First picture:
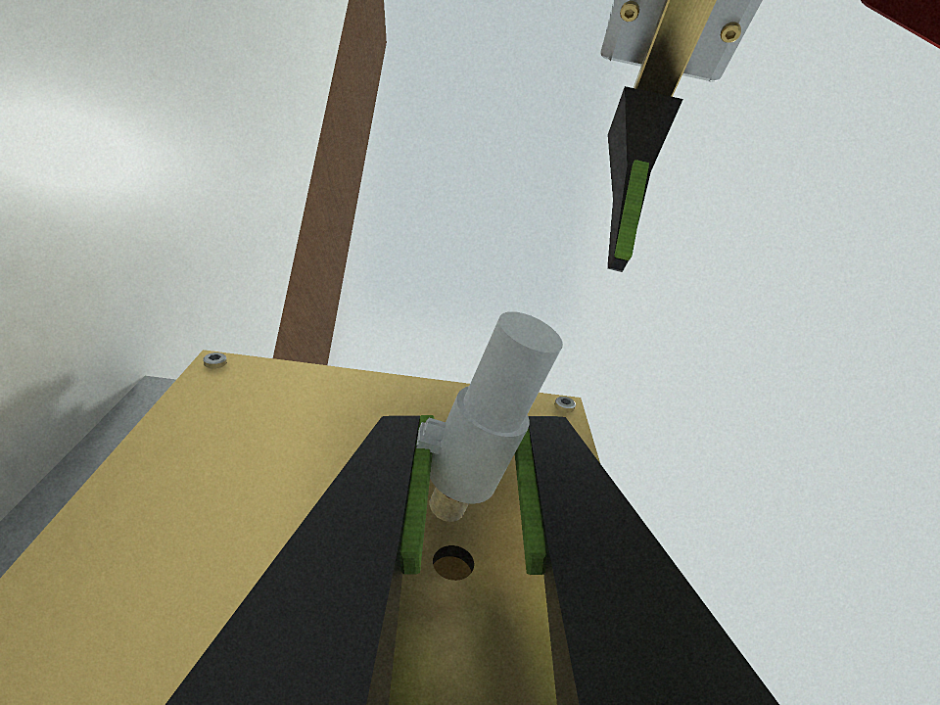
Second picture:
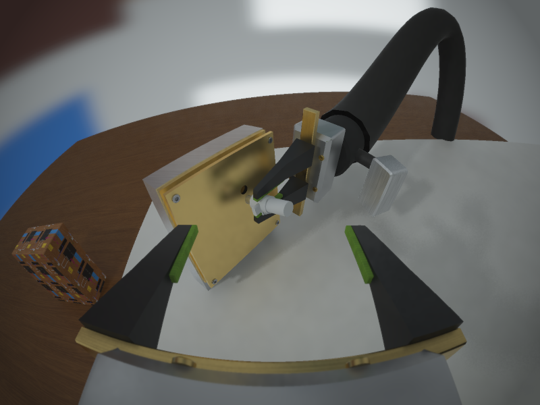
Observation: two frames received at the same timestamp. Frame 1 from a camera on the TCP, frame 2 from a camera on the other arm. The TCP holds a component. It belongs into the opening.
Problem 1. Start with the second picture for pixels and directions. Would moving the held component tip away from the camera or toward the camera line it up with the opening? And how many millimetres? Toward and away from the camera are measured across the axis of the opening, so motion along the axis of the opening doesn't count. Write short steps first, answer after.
The second picture: tip at (247, 199), opening at (244, 189)
The first picture: tip at (446, 507), opening at (453, 562)
Let g be the gap along the axis, d the offset away from the second picture's camera, and s the offset downward in the second picture
s ≈ 5.4 mm
In the second picture it looks 5.6 mm out along the axis: 0.78 g + 0.63 d - 0.01 s = 5.6
In the first picture it looks 8.8 mm out along the axis: 0.64 g - 0.58 d + 0.51 s = 8.8
Solving: g = 8.3 mm, d = -1.3 mm
=> 1.3 mm away
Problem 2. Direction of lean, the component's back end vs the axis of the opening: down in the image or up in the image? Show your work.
Tip at (247, 199)
30 mm back along its center line: (278, 206)
If it were straight, that would be at (279, 214)
The difference has a component of 6.4 px up in the image
At about 1.47 px/mm, that's 6.4 / 1.47 = 4.4 mm
Its back end leans asin(4.4 / 30) = 8° that way, so its tip points down in the image
=> up
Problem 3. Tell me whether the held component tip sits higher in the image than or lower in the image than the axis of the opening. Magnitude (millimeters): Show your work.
Tip at (247, 199), opening at (244, 189)
Gap along the axis ≈ 8.4 mm
Pushed straight in, it lands at (240, 195)
Its miss has a component of 6.8 px down in the image
Scale that way ≈ 1.27 px/mm
Offset = 6.8 / 1.27 = 5.4 mm
=> 5.4 mm lower
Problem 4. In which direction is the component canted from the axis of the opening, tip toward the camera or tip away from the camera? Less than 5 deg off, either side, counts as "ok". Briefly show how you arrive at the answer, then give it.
If it were straight, the component would be seen about 53° from end-on
It's seen about 45° from end-on
Its back end leans 53 - 45 = 8° toward the camera, so its tip points away from the camera
=> away
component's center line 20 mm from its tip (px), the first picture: (485, 425)
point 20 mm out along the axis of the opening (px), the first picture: (469, 480)
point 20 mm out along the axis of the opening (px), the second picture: (263, 198)
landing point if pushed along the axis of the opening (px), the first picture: (440, 539)
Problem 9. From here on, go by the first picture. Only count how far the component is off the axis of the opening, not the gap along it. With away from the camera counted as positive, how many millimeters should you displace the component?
-4.6 mm
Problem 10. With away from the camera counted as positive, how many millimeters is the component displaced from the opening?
4.6 mm
